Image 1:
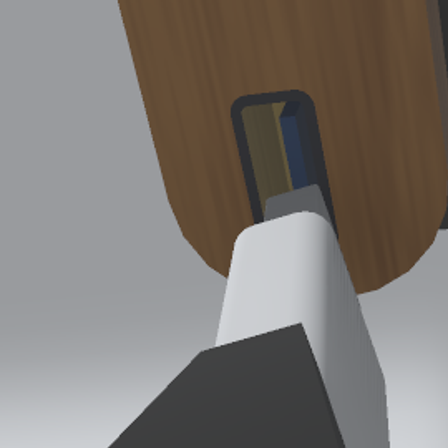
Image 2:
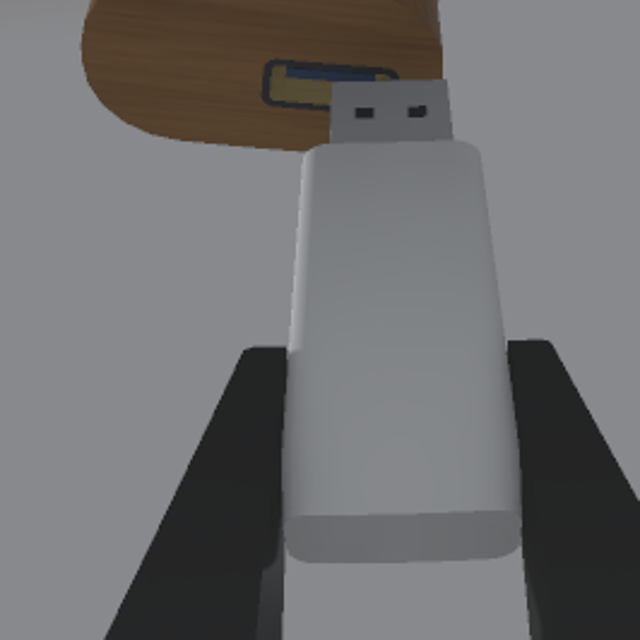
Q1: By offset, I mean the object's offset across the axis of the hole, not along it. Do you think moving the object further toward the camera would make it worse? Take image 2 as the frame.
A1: Yes
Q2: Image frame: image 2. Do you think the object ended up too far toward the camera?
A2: Yes
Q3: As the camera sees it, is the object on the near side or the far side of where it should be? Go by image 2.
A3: the near side
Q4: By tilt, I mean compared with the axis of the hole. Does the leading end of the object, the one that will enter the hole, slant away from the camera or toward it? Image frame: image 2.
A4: away
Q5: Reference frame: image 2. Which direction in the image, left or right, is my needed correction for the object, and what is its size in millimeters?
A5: Left, 6.4 mm
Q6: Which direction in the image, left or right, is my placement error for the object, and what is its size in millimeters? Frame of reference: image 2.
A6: Right, 6.4 mm
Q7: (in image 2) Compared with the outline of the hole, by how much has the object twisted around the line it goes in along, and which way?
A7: Anticlockwise, 8°.
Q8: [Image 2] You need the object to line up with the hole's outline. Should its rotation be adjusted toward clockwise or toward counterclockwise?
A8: It should be adjusted toward clockwise.
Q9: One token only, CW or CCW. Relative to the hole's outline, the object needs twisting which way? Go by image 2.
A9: CW
